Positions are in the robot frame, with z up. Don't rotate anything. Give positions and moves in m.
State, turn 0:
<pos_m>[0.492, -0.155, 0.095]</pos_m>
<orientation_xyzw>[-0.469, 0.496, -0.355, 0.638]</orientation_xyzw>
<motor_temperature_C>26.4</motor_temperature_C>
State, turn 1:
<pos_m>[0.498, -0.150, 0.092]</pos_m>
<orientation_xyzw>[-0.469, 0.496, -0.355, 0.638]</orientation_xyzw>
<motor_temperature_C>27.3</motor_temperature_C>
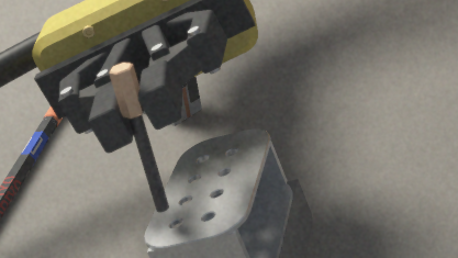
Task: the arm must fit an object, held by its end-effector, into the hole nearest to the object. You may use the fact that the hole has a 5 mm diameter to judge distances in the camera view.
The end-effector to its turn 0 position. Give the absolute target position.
[0.492, -0.155, 0.095]
